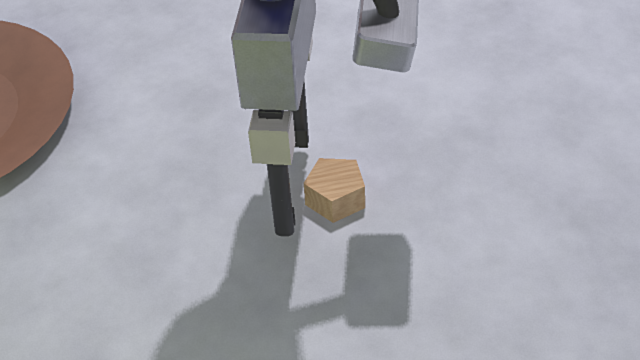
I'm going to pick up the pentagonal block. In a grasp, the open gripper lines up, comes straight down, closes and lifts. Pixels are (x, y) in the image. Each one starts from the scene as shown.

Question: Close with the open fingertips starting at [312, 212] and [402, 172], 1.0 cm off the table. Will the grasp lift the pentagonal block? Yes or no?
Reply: Yes

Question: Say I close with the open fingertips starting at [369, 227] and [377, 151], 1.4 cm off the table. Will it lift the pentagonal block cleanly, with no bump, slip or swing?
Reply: No

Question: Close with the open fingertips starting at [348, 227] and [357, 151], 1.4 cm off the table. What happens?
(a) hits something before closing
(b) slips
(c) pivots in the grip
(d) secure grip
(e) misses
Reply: d

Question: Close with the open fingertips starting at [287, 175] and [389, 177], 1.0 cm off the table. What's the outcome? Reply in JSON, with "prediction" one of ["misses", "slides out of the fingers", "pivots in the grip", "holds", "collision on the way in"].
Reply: {"prediction": "holds"}

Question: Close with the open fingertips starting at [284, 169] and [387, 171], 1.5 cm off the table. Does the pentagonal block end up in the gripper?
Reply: Yes

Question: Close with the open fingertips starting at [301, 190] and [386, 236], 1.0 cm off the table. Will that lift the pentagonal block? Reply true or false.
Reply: true

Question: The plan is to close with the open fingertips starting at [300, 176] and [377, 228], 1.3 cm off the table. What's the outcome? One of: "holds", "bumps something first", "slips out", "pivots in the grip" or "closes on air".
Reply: holds
